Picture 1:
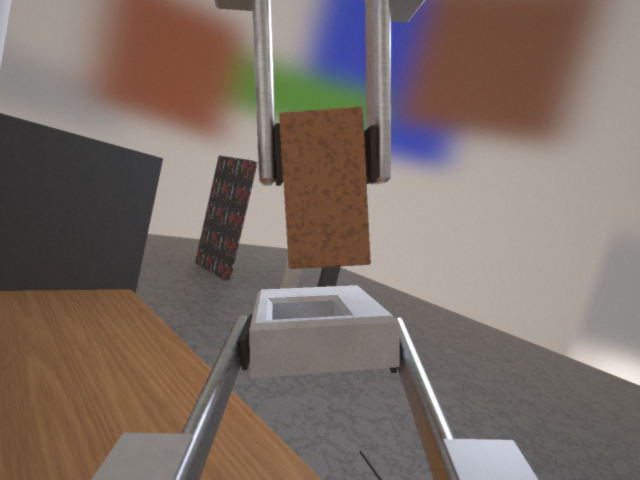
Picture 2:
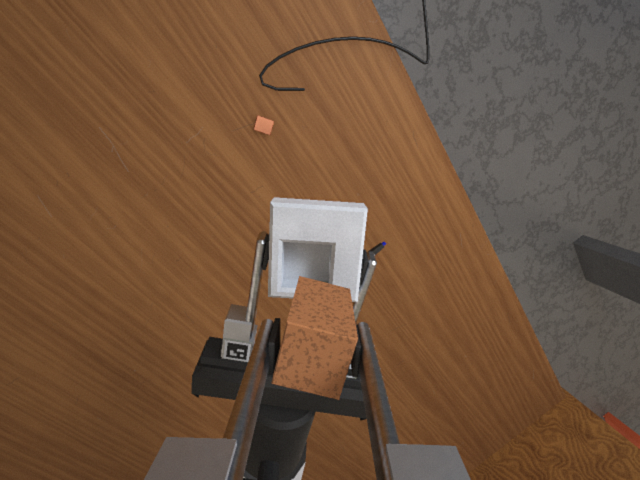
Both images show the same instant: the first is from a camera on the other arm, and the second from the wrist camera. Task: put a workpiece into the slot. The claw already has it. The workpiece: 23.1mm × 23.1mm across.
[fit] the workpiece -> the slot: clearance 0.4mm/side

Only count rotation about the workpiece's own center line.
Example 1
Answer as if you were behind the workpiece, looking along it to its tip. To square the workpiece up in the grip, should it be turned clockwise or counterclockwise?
Counterclockwise
